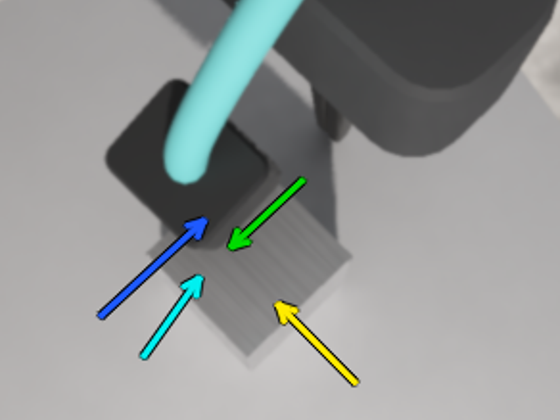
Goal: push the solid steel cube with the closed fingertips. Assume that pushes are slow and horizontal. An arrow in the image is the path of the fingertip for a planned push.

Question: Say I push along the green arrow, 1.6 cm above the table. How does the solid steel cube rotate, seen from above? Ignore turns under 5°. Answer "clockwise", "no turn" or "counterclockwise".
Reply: counterclockwise
